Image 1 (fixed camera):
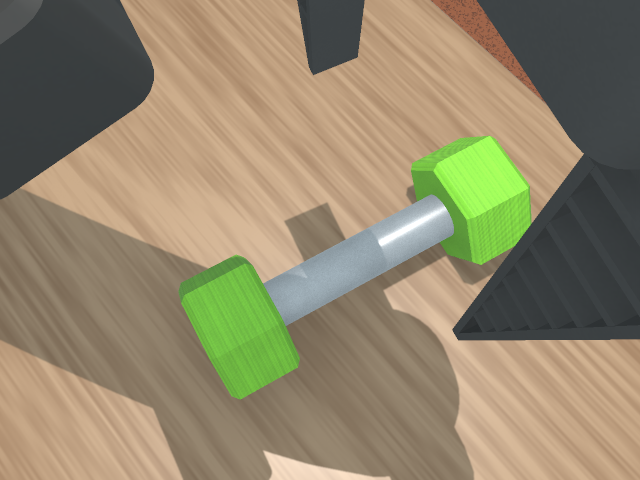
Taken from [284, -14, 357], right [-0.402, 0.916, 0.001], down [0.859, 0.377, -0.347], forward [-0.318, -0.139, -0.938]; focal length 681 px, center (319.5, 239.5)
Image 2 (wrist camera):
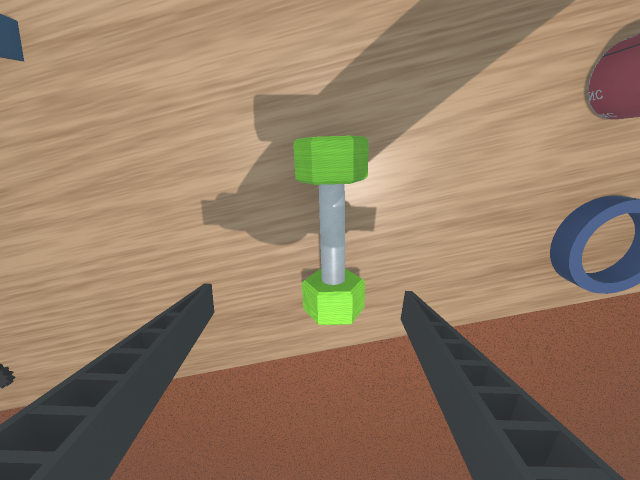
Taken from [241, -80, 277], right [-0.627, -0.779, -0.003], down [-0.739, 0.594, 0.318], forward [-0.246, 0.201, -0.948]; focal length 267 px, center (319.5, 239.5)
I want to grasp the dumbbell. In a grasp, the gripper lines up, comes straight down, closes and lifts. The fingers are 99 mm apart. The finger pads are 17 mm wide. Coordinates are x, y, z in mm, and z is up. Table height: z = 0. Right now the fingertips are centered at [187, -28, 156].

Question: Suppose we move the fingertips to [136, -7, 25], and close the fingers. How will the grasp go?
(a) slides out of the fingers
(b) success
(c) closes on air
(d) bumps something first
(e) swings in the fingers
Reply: e
